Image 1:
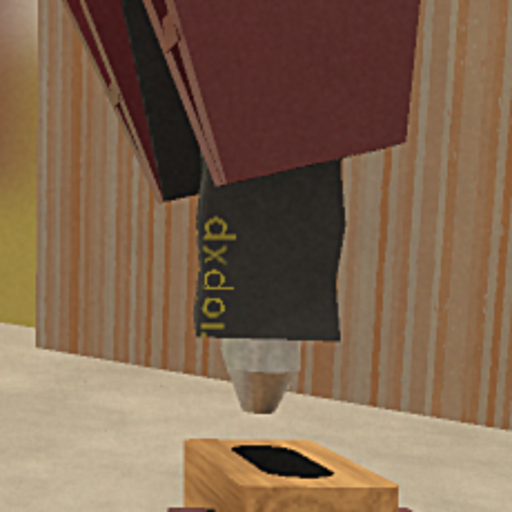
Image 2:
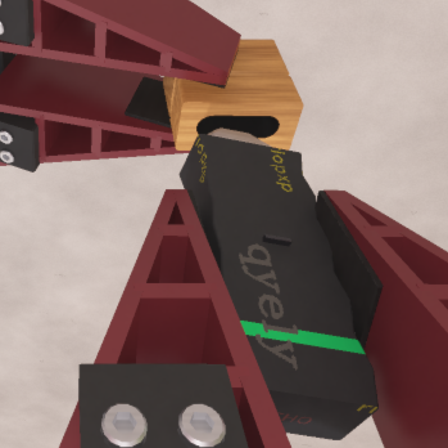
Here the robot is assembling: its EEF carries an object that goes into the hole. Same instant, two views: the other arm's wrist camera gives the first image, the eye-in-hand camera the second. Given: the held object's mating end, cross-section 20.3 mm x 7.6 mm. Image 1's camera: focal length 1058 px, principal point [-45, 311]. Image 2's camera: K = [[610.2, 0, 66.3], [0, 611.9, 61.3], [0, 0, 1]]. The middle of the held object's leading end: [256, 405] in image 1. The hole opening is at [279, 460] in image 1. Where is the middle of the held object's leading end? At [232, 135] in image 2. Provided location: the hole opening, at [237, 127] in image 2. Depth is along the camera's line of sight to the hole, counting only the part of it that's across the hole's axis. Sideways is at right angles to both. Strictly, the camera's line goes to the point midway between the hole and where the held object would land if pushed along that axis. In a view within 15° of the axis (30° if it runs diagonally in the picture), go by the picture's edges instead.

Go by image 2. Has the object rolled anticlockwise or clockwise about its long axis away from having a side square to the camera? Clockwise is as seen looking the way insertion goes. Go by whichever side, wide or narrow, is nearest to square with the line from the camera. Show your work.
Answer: Across its tip, its midline runs from [213, 132] to [251, 139]
Square to the camera, that would run from [212, 139] to [252, 132]
So it's rolled about 30° clockwise
Final answer: Clockwise

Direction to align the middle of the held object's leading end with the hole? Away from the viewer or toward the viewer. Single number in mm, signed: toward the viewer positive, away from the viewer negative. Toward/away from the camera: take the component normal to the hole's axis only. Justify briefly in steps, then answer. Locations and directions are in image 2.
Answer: Image 2: tip at [232, 135], hole at [237, 127]
Image 1: tip at [256, 405], hole at [279, 460]
Let g be the gap along the axis, d the offset away from image 2's camera, and s the offset to the right in image 2
s ≈ -1.8 mm
In image 2 it looks 1.6 mm out along the axis: 0.72 g + 0.69 d + 0.01 s = 1.6
In image 1 it looks 5.9 mm out along the axis: 0.98 g + 0.11 d + 0.14 s = 5.9
Solving: g = 6.8 mm, d = -4.8 mm
Final answer: -4.8

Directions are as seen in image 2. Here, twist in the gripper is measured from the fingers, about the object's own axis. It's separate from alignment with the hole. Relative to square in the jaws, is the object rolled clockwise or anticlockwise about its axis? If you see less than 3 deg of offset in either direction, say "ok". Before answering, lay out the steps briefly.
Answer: Across its tip, its midline runs from [213, 132] to [251, 139]
Square in the fingers, that would run from [212, 135] to [252, 136]
So it's rolled about 11° clockwise
Final answer: Clockwise

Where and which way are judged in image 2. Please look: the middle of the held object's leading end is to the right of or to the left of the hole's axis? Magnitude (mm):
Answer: 1.8 mm left

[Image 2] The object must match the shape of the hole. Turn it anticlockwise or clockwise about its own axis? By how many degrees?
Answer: 11 deg anticlockwise

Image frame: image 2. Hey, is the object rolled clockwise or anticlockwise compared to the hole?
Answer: Clockwise

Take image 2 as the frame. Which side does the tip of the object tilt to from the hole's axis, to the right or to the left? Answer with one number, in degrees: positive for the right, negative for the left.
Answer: 3

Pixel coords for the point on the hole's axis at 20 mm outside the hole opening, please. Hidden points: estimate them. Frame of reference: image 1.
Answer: [282, 287]

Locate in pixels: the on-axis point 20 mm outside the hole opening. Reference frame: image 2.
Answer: [257, 190]

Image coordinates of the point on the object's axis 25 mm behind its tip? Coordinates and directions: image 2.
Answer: [251, 224]

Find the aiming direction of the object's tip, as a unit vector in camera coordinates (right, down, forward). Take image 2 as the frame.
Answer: [0.06, -0.61, 0.79]

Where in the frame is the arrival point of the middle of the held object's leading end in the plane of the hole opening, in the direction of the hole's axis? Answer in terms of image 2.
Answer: [226, 116]

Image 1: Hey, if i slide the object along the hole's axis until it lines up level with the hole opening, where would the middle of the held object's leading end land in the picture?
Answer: [255, 465]

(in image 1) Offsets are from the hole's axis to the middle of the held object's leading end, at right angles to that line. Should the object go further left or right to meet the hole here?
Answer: right

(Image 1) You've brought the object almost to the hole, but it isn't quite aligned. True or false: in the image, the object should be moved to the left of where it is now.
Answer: False

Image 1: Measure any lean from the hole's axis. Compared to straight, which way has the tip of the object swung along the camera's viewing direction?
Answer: Away from the camera

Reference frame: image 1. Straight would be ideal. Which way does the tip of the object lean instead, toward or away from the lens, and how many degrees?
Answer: Away from the lens, 3°
